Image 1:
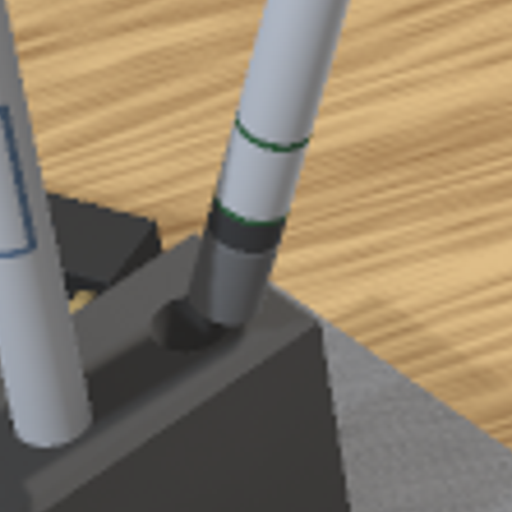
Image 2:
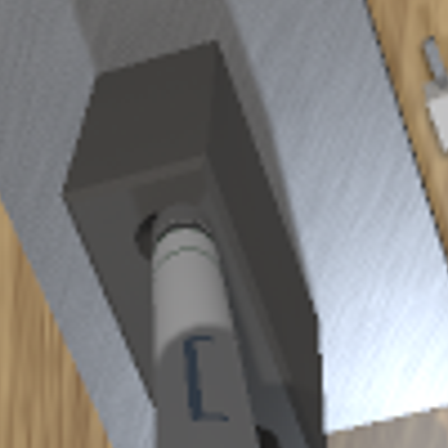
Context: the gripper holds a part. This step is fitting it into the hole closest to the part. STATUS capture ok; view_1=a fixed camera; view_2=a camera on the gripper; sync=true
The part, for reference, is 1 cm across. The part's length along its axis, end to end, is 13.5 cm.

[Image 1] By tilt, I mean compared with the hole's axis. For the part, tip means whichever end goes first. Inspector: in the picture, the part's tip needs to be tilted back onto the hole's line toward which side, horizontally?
Right

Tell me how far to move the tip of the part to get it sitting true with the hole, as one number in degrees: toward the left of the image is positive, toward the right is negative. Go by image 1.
-19°

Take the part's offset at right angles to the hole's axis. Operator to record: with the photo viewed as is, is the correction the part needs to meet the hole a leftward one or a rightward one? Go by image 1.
Leftward

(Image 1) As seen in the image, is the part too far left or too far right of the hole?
Too far right

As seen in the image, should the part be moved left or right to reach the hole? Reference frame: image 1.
Left

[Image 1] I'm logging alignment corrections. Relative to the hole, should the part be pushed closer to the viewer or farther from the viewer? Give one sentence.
It should be pushed farther from the viewer.
